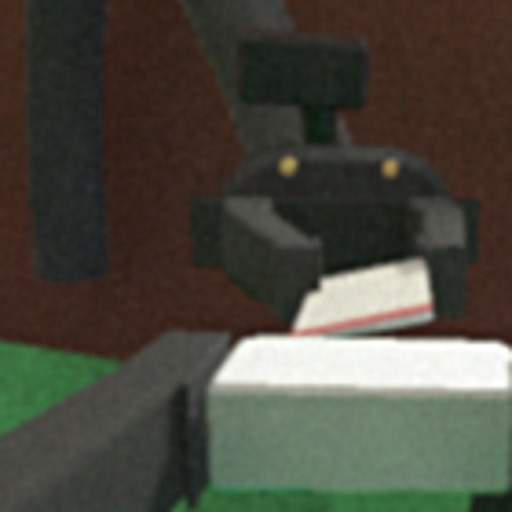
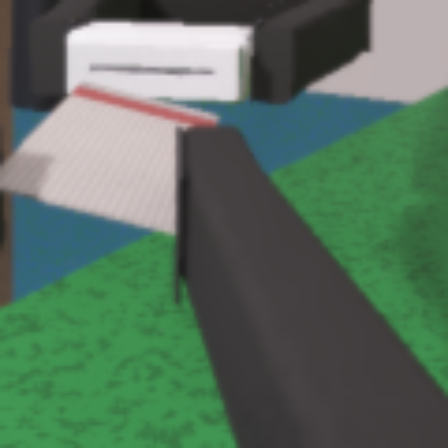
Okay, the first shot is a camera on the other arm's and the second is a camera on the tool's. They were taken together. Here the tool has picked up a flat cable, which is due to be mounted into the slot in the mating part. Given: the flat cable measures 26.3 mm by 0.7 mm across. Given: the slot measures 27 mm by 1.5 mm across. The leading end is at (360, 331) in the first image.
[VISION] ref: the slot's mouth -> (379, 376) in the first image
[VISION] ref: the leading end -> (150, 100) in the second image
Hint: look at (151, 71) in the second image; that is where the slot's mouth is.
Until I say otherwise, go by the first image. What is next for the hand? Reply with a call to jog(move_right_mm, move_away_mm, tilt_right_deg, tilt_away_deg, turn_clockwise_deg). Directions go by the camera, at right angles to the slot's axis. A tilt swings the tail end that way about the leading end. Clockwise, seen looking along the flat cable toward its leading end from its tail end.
jog(5.1, -2.6, 3, -4, -13)
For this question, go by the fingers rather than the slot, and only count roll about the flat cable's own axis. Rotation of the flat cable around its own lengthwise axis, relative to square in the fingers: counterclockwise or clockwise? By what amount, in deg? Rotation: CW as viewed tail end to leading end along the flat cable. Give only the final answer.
13 degrees clockwise
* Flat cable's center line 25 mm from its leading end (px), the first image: (365, 301)
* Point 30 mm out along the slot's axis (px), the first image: (393, 319)
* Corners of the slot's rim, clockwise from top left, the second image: (90, 65), (214, 70), (214, 77), (90, 72)
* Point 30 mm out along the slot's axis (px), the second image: (116, 97)
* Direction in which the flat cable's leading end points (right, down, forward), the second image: [0.00, -0.18, 0.98]
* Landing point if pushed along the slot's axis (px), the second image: (177, 77)
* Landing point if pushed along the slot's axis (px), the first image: (342, 383)
